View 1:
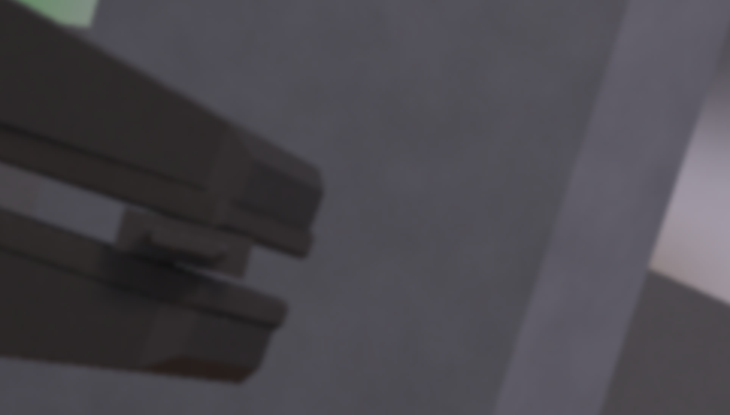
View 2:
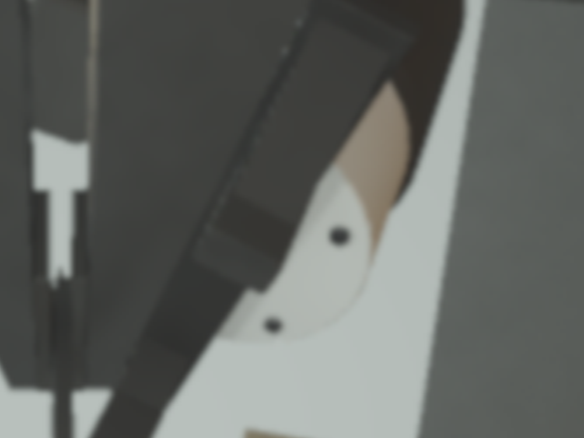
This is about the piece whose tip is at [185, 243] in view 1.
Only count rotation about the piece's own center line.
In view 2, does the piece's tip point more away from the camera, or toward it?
away

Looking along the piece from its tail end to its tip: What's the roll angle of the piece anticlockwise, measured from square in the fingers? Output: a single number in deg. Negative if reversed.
-4
